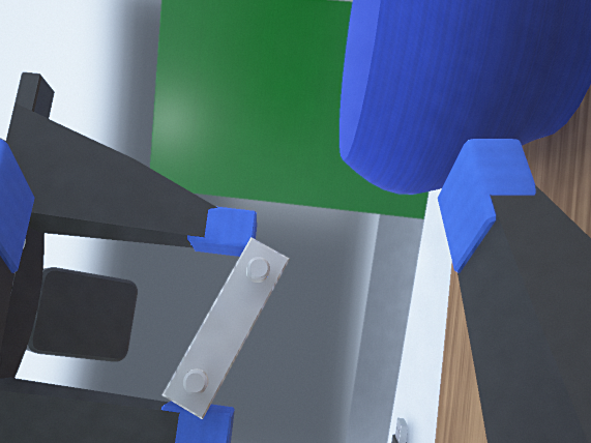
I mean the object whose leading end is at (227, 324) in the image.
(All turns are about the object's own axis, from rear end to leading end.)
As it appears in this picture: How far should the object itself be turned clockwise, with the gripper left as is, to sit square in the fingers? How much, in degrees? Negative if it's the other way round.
-22
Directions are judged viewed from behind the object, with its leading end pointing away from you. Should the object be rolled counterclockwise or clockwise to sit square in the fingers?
clockwise
